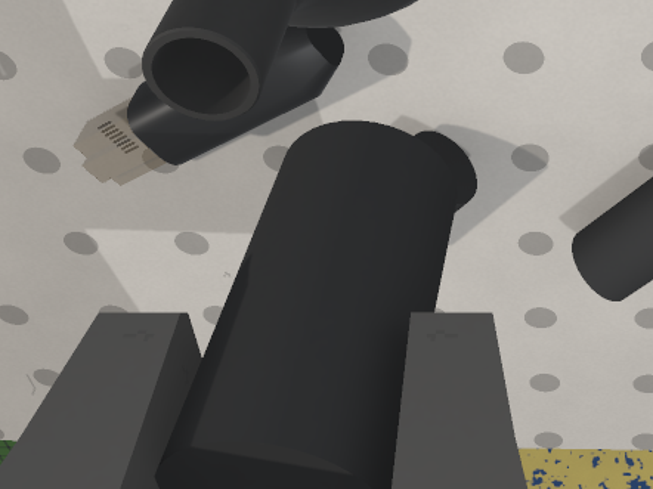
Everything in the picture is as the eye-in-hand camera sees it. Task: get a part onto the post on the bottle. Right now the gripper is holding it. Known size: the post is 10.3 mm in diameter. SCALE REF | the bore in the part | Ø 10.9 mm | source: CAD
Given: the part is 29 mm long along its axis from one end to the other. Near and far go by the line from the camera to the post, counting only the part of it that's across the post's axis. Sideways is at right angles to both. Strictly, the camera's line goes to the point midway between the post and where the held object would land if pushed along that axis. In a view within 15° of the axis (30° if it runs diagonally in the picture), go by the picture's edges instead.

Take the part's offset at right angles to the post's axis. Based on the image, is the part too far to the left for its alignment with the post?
No
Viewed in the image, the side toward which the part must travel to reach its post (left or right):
Left
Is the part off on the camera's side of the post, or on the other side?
the other side
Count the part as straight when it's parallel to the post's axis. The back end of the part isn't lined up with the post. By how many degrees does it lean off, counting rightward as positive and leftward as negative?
-3°
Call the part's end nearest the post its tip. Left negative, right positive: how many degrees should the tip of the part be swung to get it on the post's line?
-3°
